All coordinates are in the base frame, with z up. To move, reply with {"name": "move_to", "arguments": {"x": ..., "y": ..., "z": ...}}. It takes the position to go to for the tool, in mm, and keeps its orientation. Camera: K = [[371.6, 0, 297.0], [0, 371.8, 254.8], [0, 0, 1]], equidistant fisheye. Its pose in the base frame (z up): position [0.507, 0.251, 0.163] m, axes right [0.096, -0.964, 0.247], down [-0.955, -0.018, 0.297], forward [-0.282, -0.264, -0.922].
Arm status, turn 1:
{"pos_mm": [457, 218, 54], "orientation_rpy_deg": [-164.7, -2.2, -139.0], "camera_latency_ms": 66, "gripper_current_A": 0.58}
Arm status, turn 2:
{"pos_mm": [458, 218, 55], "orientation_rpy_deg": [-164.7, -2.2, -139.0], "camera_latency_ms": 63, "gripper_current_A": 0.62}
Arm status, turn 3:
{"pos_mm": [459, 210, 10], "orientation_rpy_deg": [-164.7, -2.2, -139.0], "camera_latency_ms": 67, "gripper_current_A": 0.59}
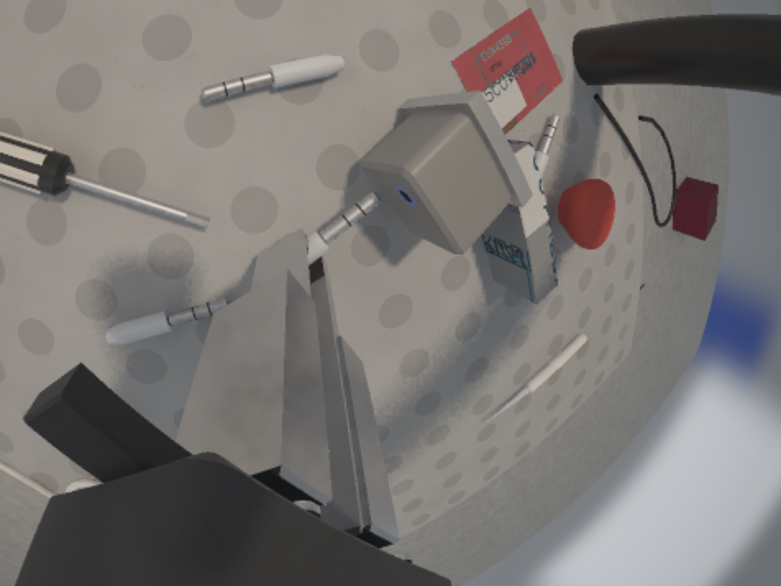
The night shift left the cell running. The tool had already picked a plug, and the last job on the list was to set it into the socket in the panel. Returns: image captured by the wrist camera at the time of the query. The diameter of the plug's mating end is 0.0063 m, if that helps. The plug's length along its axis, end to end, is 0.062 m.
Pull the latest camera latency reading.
67 ms
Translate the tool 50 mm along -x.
{"name": "move_to", "arguments": {"x": 409, "y": 210, "z": 10}}
